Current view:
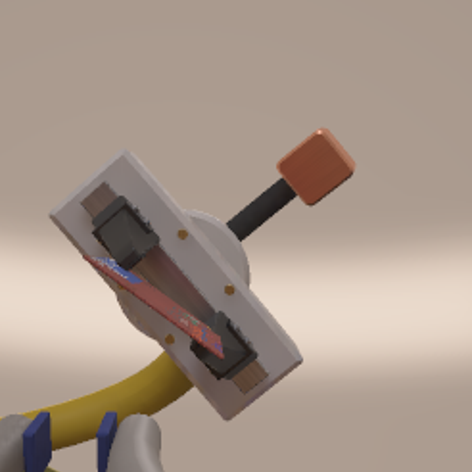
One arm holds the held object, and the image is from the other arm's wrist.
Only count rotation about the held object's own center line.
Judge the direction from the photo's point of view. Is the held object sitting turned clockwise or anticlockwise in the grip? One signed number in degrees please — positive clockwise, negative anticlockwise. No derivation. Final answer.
-13

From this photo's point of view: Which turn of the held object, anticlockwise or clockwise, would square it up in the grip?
Clockwise

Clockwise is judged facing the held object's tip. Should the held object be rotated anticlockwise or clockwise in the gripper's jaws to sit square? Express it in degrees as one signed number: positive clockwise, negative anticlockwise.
+13

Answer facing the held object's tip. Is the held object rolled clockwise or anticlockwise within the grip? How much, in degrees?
Anticlockwise, 13 deg
